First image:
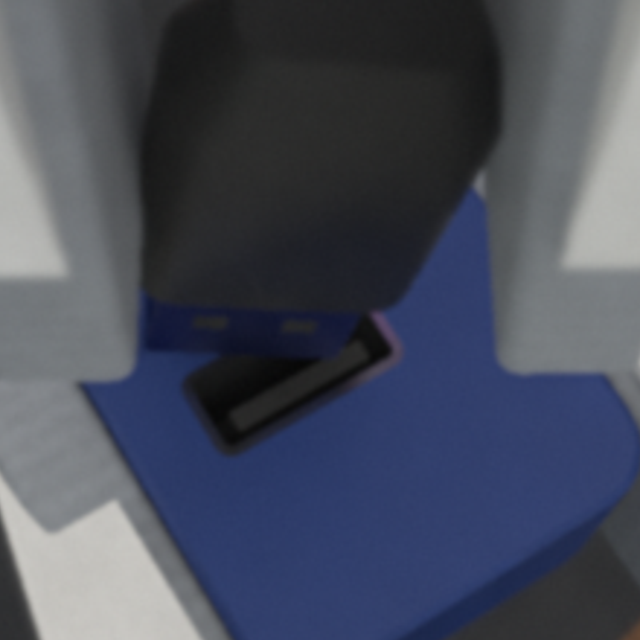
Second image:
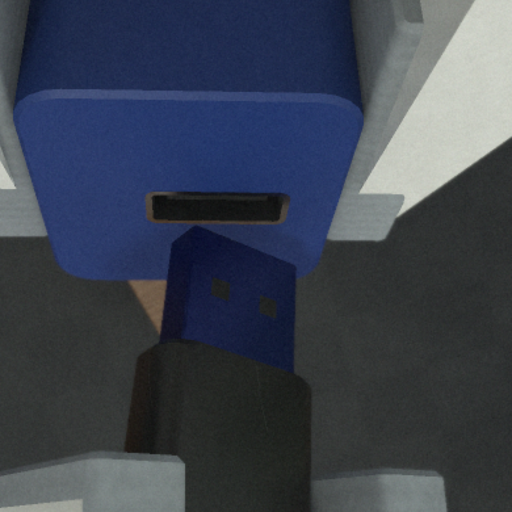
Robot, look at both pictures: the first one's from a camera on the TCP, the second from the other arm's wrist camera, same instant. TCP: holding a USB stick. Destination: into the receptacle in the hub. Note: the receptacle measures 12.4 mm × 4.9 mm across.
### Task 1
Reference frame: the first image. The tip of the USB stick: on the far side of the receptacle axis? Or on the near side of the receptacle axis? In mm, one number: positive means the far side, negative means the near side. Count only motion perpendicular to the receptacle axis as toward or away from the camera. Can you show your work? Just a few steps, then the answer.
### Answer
The first image: tip at (242, 322), receptacle at (293, 369)
The second image: tip at (234, 253), receptacle at (217, 208)
Let g be the gap along the axis, d the offset away from the first image's camera, and s the offset to the right in the first image
s ≈ -3.5 mm
In the first image it looks 2.4 mm out along the axis: 0.33 g + 0.94 d + 0.04 s = 2.4
In the second image it looks 4.4 mm out along the axis: 0.87 g + 0.38 d - 0.32 s = 4.4
Solving: g = 3.1 mm, d = 1.6 mm
=> 1.6

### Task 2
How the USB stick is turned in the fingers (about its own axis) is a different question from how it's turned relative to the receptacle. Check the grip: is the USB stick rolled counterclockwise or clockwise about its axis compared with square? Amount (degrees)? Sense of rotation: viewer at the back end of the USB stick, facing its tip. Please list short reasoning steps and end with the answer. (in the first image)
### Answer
Across its tip, its midline runs from (144, 317) to (337, 326)
Square in the fingers, that would run from (144, 317) to (337, 326)
So it's rolled about 0°
=> 0°

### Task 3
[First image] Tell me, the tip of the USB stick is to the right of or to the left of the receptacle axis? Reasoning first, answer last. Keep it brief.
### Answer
Tip at (242, 322), receptacle at (293, 369)
Gap along the axis ≈ 3.1 mm
Pushed straight in, it lands at (240, 339)
Its miss has a component of 55.7 px left
Scale that way ≈ 15.84 px/mm
Offset = 55.7 / 15.84 = 3.5 mm
=> Left

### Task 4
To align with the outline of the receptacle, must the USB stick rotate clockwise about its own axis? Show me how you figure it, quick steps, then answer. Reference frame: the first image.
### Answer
Across its tip, its midline runs from (144, 317) to (337, 326)
Matched to the receptacle, that would run from (157, 366) to (323, 279)
So it's rolled about 31° clockwise
=> No
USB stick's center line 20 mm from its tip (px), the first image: (293, 188)
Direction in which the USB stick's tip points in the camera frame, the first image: [-0.20, 0.42, 0.89]
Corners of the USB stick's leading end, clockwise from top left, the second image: (170, 241), (195, 222), (297, 264), (270, 281)
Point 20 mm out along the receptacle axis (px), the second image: (218, 417)
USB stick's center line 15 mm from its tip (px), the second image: (223, 402)
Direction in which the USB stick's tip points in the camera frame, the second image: [0.08, -0.82, 0.57]
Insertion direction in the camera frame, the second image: [0.00, -0.85, 0.52]
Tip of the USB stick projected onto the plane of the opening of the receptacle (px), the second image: (234, 225)
